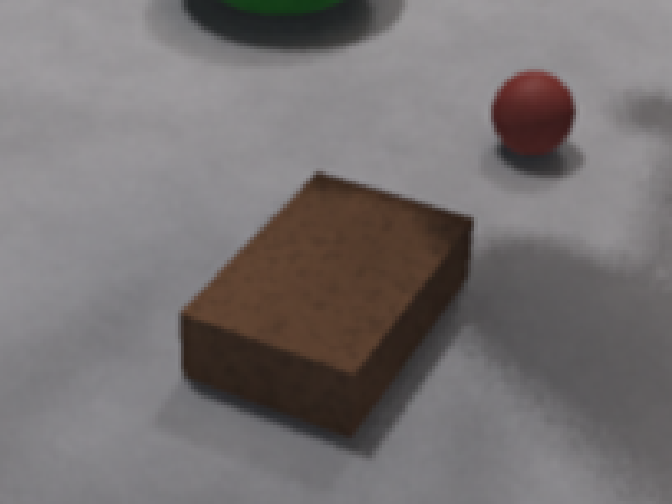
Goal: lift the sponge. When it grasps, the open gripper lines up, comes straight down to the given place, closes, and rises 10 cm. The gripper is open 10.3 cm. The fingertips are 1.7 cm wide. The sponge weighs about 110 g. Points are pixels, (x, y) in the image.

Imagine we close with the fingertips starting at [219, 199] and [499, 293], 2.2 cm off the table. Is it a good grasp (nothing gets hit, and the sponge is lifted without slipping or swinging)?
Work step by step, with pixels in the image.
Way in: clear.
The fingers overlap it by 0.3 cm from their tips.
Width at the pads: 5.8 cm
Once gripped, the pads press on it head-on.
Weight: about 110 g
Center of mass: [333, 294], 1.6 cm horizontally from the middle of where it's gripped
The pads can hold that.
Answer: Yes.
